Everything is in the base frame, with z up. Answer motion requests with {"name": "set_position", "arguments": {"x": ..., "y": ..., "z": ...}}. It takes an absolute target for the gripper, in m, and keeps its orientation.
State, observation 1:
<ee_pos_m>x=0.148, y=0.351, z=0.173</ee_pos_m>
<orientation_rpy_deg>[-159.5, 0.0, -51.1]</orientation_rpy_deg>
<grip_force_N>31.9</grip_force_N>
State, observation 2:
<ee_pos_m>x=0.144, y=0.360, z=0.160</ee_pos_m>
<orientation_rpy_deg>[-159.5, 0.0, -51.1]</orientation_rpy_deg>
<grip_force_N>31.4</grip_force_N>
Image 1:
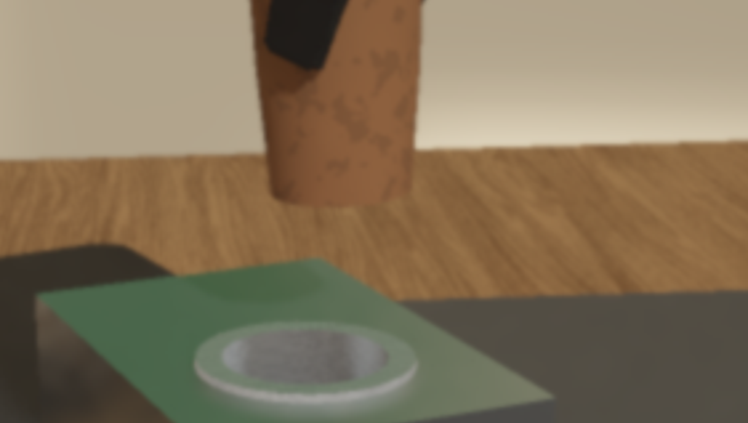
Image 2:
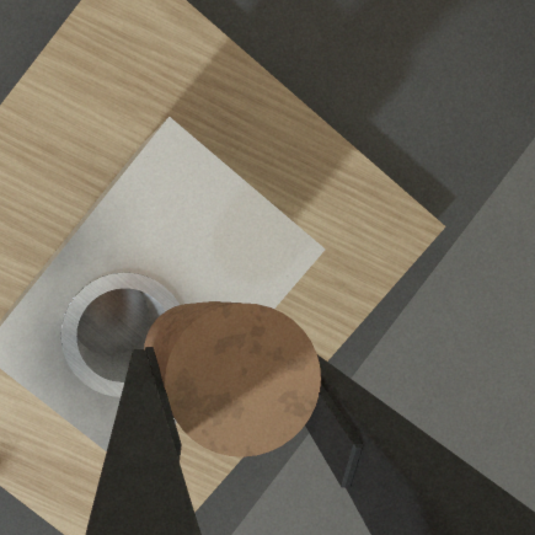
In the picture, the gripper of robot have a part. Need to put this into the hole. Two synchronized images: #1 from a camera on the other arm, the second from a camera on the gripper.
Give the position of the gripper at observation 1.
x=0.148, y=0.351, z=0.173
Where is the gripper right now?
x=0.144, y=0.360, z=0.160
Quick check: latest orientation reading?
[-159.5, 0.0, -51.1]
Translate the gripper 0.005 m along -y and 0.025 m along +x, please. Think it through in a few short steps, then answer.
Now at x=0.144, y=0.360, z=0.160
Move by x=0.025, y=-0.005, z=0.000
x: 0.144 + 0.025 = 0.169
y: 0.360 - 0.005 = 0.355
z: 0.160 + 0.000 = 0.160
Final answer: {"name": "set_position", "arguments": {"x": 0.169, "y": 0.355, "z": 0.160}}
